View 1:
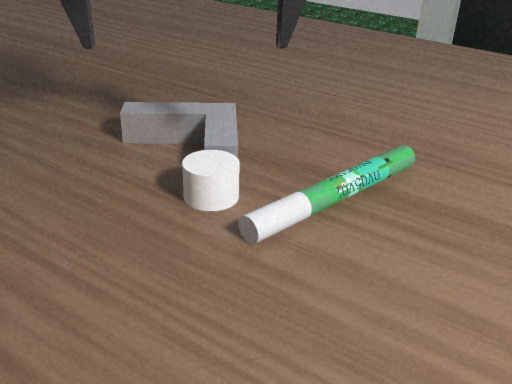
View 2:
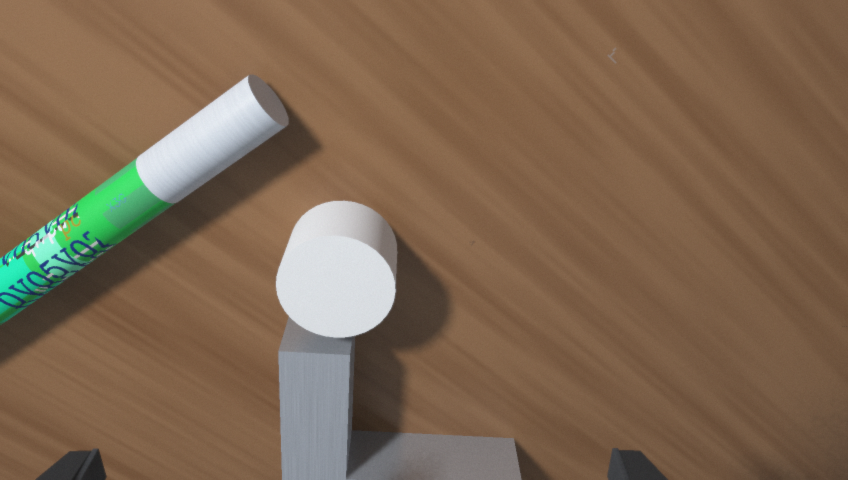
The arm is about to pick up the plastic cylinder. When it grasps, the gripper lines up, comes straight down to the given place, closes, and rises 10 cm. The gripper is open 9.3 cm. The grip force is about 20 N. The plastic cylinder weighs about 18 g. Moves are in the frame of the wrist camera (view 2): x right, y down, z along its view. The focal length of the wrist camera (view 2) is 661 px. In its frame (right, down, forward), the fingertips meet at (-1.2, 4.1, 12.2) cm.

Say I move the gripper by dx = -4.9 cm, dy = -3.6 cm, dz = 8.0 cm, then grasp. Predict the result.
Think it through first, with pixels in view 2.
Open fingertips: (68, 254) and (374, 256)
Their height above the table: 0.5 cm
Way in: a finger hits the plastic cylinder at (375, 296).
Answer: A finger hits the plastic cylinder on the way in.

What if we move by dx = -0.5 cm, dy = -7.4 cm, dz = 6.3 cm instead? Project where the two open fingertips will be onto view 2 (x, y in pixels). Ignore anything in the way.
(195, 121) and (528, 123)

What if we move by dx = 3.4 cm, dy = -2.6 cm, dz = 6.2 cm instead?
(336, 291) and (670, 292)

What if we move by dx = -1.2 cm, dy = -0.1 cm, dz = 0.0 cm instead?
(37, 458) and (544, 458)

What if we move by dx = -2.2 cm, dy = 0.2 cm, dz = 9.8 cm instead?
(179, 368) and (460, 369)

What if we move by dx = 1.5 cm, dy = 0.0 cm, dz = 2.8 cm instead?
(231, 420) and (642, 420)

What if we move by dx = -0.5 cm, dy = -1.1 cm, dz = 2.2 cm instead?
(129, 378) and (557, 378)
